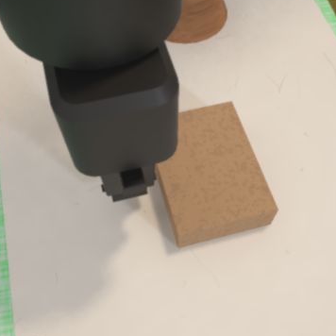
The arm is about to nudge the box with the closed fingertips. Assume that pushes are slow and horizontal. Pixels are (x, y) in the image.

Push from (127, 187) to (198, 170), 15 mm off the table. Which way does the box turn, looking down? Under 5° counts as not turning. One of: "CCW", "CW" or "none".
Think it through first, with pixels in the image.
In the image, it goes mostly right.
The center of mass is at (206, 171).
The push's line passes through the center of mass.
Pushing right, through the center of mass, slides it with almost no turn.
Answer: none
